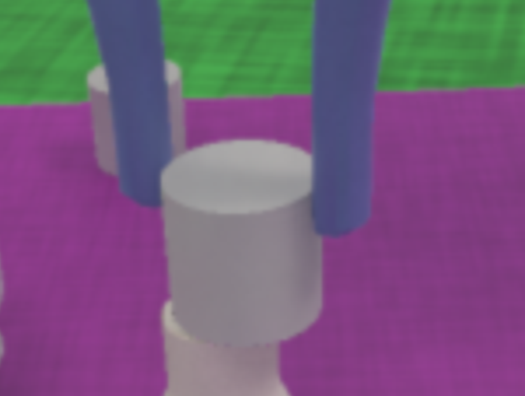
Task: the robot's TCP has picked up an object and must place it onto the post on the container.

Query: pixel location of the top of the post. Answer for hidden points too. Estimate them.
[219, 310]

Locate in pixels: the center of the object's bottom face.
[246, 306]

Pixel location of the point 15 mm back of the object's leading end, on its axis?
[242, 217]

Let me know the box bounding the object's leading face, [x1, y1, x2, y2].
[172, 269, 321, 348]

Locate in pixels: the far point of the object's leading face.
[244, 269]

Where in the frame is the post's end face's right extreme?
[276, 307]

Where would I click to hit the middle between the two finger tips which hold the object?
[242, 212]

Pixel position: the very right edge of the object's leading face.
[321, 302]

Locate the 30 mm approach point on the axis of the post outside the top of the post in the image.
[207, 121]

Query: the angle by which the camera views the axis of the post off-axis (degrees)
59°

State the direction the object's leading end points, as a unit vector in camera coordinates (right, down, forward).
[0.05, 0.75, 0.66]

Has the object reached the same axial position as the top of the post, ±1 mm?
yes

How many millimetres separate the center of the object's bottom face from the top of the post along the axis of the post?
0.1 mm

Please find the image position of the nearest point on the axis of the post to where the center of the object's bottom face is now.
[219, 309]

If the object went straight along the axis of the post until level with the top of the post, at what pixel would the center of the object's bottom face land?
[246, 307]

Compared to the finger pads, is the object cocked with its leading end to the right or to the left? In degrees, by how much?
0°

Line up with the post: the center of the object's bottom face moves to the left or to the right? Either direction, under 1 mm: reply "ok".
left

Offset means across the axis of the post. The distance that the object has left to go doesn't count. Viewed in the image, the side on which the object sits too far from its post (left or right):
Right

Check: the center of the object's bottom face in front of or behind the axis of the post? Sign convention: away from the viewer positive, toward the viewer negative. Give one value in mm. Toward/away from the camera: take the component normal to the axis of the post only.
0.3

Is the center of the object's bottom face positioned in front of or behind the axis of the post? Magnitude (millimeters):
behind, 0.3 mm

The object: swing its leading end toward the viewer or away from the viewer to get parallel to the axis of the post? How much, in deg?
0°
